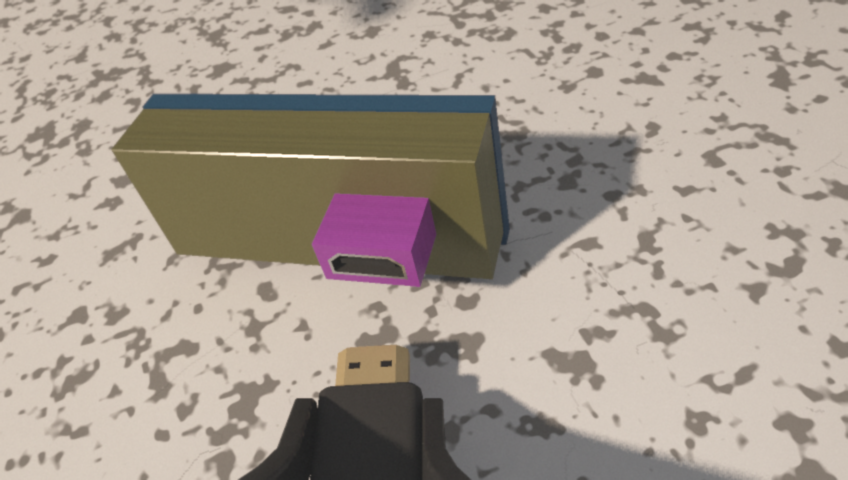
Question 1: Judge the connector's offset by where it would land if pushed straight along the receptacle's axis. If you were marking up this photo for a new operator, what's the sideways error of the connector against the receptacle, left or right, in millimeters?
Right, 6.9 mm

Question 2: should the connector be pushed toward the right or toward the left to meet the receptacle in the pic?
toward the left

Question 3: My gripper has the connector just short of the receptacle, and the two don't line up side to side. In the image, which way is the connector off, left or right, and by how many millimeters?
Right, 6.9 mm

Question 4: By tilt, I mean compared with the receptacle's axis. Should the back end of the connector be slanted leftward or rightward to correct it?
It should be slanted leftward.

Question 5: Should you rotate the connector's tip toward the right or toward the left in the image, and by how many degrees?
Toward the right, 13°

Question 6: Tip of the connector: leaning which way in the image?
Left

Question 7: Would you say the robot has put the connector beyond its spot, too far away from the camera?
Yes

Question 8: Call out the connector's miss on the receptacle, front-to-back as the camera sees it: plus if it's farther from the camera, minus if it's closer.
+11.8 mm

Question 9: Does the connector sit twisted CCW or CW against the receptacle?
It sits twisted 3° CW.

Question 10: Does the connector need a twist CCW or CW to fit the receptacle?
It needs a 3° twist CCW.
